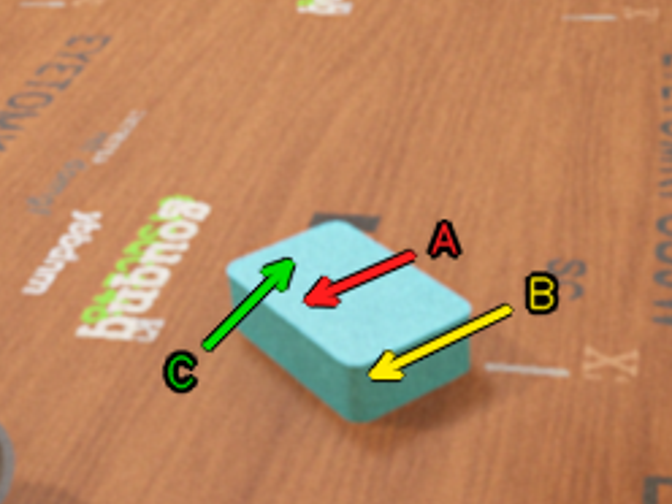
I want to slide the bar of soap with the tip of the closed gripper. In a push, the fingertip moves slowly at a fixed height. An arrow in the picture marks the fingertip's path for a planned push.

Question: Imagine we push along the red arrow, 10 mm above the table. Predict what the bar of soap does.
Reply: It slides, and turns counterclockwise by about 35° (seen from above).

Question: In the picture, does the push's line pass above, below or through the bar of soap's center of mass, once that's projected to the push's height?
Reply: Above it

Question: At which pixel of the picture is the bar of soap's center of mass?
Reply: (346, 315)

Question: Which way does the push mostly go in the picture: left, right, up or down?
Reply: left

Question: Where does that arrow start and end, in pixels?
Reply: From (411, 255) to (310, 300)
